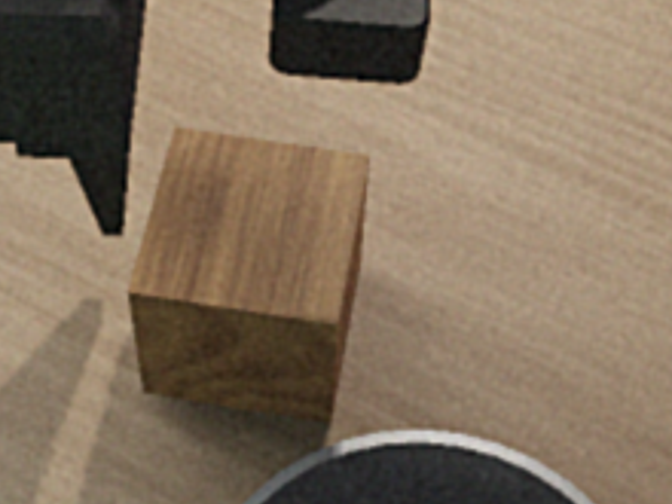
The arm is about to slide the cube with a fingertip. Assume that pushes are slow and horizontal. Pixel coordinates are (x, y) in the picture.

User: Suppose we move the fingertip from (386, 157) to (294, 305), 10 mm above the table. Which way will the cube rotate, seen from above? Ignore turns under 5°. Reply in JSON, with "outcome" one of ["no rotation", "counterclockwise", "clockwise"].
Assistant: {"outcome": "clockwise"}

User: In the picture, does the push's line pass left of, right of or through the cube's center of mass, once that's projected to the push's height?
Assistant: Right of it
